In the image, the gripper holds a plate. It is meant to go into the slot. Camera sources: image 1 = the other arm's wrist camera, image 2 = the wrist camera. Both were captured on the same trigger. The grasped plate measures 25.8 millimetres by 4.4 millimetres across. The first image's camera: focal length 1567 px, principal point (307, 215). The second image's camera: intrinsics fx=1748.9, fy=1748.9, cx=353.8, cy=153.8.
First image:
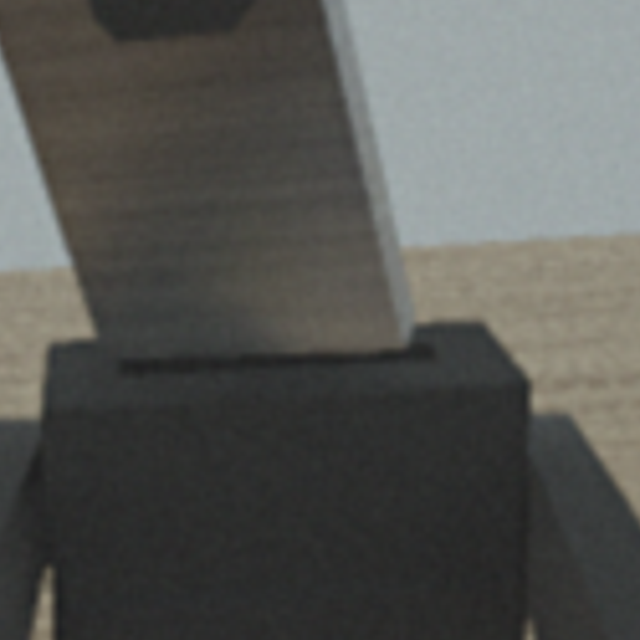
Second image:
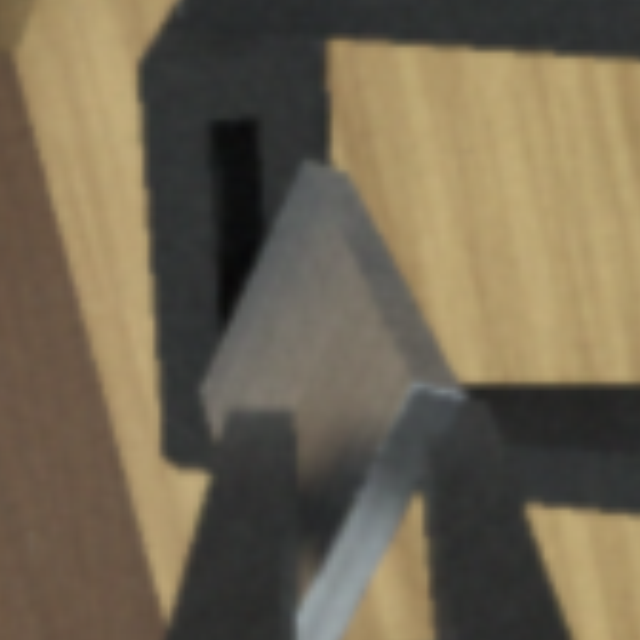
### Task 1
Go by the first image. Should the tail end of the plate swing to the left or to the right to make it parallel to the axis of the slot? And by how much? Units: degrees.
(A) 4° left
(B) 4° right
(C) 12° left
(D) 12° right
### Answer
D
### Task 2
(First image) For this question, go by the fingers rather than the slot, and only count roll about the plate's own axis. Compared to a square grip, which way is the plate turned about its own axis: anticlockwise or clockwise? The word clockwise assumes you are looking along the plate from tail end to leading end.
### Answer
clockwise
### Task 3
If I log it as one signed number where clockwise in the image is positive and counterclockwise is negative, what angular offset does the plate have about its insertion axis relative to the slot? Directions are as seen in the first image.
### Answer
24°
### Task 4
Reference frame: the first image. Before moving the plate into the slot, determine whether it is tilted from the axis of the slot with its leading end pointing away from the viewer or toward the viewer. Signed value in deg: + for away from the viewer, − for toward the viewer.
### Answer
14
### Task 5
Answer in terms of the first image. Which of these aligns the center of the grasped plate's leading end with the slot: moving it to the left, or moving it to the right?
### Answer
right
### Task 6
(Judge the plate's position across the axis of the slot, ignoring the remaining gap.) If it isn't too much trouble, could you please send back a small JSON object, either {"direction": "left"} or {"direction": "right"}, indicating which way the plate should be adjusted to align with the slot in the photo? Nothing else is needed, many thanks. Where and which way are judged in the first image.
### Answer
{"direction": "right"}
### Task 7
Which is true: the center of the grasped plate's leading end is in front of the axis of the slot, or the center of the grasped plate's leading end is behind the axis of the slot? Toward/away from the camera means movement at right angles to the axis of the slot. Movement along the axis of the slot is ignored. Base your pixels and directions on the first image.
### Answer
in front
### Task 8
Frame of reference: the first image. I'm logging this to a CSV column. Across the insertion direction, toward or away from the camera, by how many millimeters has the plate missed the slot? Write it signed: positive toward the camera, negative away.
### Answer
3.2
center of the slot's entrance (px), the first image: (279, 358)
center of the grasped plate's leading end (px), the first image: (256, 340)
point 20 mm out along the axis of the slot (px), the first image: (275, 120)
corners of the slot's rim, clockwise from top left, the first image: (120, 357), (429, 341), (441, 359), (121, 376)
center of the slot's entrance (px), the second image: (240, 254)
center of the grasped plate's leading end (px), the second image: (272, 282)
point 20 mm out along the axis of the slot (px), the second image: (228, 321)
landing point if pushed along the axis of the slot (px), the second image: (273, 274)
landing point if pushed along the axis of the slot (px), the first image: (257, 371)
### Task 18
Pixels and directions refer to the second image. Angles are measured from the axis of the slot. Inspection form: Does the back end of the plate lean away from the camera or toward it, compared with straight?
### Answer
The back end leans 12° away from the camera.
